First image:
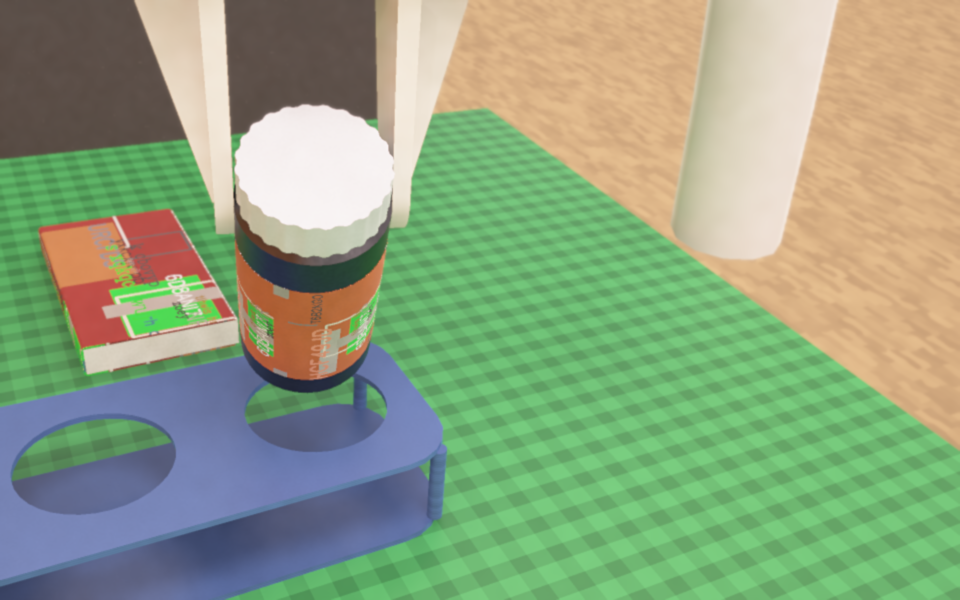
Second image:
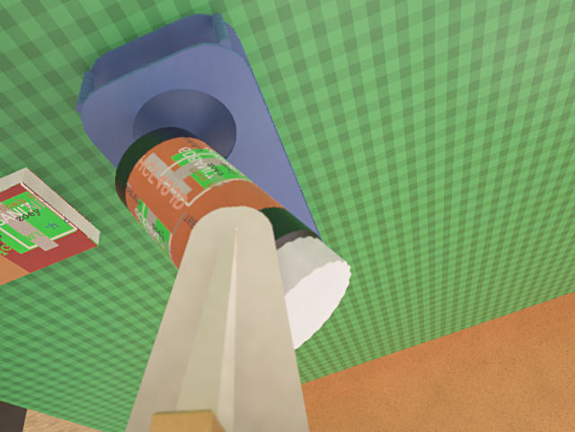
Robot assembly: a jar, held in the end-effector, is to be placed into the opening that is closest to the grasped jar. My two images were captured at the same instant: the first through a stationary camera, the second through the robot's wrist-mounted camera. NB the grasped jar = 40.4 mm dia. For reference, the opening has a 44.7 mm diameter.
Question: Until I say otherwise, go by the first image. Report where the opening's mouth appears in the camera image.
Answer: (316, 406)
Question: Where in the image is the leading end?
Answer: (306, 338)
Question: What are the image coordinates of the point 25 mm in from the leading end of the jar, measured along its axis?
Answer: (308, 297)
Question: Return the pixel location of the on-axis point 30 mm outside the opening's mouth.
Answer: (315, 327)
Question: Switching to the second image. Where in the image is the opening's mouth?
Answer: (186, 135)
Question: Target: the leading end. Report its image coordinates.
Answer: (161, 170)
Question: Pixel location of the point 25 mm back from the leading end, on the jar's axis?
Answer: (193, 202)
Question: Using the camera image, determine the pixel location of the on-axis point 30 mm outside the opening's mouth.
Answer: (190, 180)
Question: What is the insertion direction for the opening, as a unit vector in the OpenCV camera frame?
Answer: [-0.21, -0.73, 0.65]
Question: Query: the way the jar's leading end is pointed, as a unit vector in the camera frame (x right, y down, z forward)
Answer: [-0.65, -0.55, 0.52]
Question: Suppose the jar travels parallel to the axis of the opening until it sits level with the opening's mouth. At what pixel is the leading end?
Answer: (160, 144)
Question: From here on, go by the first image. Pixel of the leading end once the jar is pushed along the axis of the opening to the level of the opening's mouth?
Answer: (306, 385)
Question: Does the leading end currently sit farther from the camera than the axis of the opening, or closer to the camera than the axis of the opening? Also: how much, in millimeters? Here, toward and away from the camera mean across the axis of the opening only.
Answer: 11.7 mm farther
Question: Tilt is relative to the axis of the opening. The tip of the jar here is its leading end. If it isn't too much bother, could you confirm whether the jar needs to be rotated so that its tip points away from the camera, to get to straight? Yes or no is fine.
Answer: No
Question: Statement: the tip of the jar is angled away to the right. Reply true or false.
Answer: false
